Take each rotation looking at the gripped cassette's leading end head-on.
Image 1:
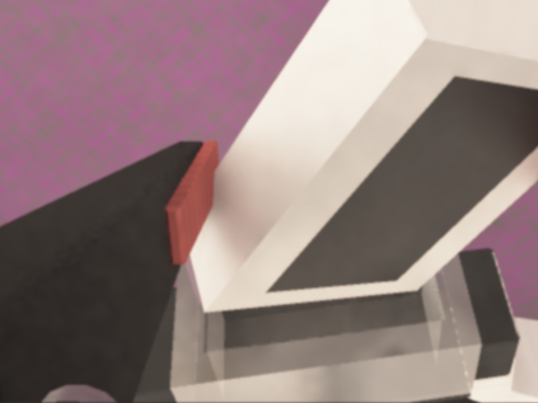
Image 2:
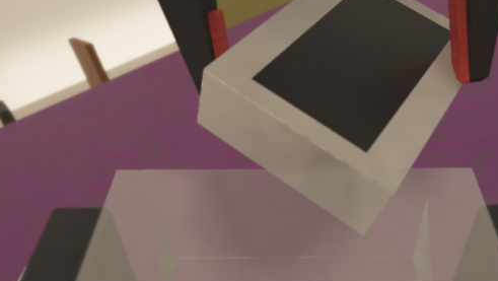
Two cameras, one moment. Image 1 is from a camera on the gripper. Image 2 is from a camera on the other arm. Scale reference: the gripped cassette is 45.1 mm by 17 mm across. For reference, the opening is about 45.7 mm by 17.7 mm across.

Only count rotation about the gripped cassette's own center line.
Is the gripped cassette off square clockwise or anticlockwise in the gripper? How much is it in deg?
clockwise, 25°
